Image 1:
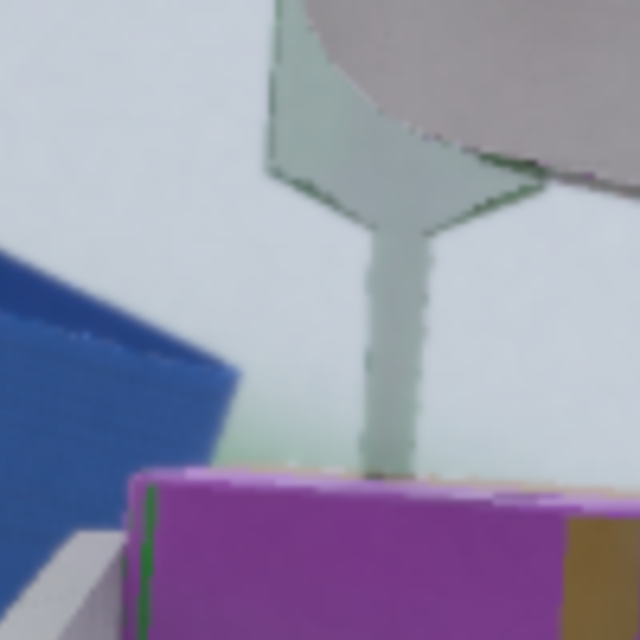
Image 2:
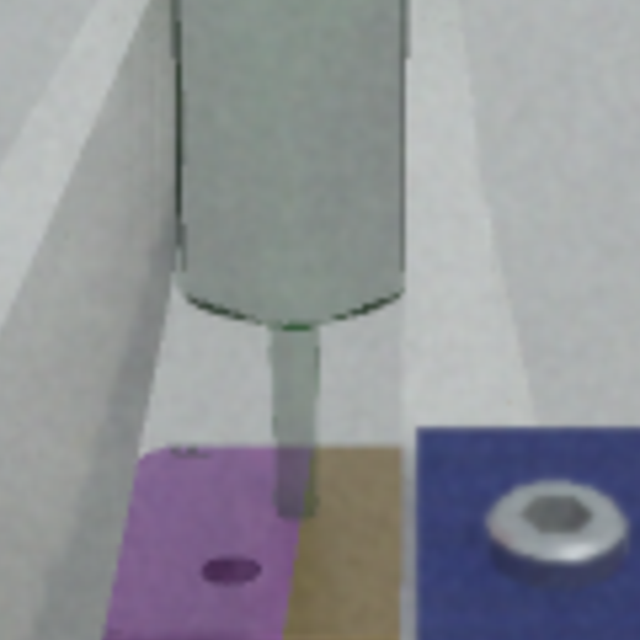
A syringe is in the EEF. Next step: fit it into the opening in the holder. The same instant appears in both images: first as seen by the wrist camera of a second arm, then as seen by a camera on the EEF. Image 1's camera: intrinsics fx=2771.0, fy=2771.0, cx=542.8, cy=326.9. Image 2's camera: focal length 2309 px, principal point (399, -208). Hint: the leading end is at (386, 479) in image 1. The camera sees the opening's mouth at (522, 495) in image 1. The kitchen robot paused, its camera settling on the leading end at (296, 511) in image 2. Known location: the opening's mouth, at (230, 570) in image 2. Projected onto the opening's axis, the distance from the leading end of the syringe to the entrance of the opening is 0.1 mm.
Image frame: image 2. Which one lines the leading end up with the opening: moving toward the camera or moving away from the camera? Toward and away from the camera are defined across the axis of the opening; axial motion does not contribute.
toward

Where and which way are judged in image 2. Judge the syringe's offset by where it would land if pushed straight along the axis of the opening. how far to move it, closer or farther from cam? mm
closer, 8.6 mm

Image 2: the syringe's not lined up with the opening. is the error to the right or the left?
to the right

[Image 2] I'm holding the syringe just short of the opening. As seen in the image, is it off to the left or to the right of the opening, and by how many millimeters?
To the right, 4.8 mm

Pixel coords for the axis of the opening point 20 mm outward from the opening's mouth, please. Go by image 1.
(544, 146)

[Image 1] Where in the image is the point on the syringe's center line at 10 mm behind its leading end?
(397, 311)

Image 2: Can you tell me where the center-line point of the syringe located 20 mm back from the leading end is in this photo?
(293, 250)

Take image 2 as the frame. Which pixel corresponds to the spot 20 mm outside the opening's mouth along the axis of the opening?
(226, 296)

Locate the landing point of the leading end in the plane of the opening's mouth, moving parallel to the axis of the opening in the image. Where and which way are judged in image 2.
(296, 513)

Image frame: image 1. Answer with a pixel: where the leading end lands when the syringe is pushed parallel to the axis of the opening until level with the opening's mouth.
(386, 482)

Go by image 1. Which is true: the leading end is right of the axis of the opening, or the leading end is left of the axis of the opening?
left
